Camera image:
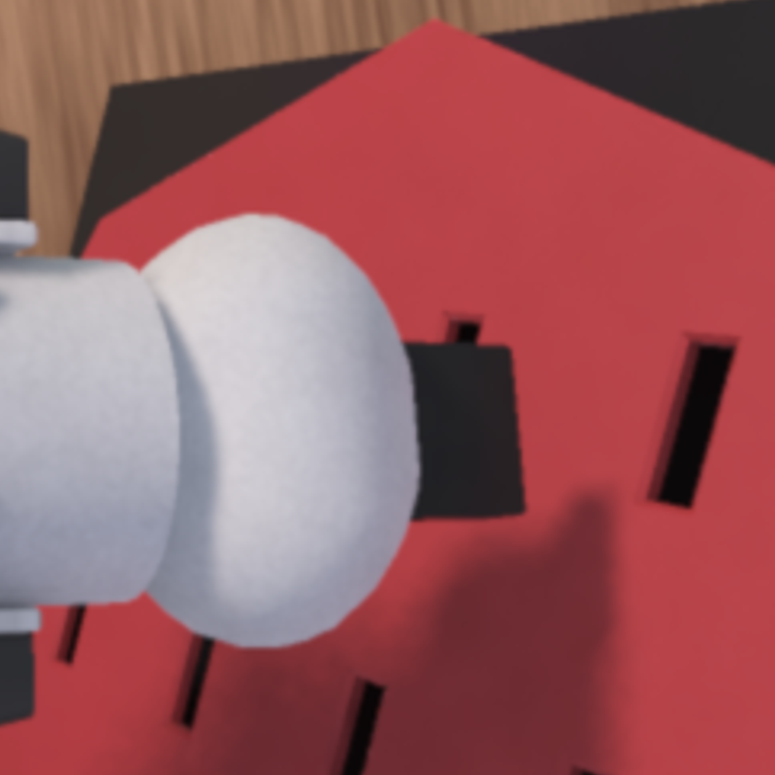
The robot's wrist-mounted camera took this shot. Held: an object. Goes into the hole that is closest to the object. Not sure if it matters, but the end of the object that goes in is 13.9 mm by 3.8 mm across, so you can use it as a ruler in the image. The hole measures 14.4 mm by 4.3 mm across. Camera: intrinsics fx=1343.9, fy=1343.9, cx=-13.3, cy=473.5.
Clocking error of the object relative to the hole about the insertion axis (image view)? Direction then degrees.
CCW 16 deg
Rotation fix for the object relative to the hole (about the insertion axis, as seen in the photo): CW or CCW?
CW
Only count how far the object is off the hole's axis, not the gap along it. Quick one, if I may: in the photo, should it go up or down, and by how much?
Up, 5 mm
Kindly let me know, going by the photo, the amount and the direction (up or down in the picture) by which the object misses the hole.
Down, 5 mm
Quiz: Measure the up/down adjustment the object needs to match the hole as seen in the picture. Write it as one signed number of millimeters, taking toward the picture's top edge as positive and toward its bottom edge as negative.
+5 mm
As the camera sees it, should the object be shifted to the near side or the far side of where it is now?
the near side
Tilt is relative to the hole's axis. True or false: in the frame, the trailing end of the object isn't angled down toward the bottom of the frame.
False
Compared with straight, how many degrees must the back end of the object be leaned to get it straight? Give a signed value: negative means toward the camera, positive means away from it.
-7°
